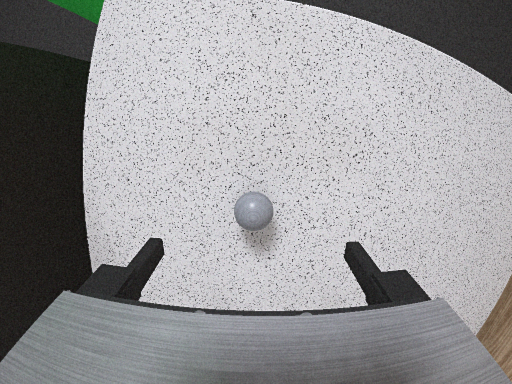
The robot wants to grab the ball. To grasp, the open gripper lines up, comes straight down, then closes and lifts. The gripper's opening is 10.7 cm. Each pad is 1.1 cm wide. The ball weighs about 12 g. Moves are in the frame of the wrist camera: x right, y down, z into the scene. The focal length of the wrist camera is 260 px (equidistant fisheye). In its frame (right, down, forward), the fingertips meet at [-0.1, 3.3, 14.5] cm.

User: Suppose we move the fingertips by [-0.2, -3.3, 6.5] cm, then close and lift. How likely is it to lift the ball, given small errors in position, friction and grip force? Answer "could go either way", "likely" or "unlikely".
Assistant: unlikely

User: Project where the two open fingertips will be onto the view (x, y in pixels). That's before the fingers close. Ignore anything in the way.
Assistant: [187, 190] and [317, 193]
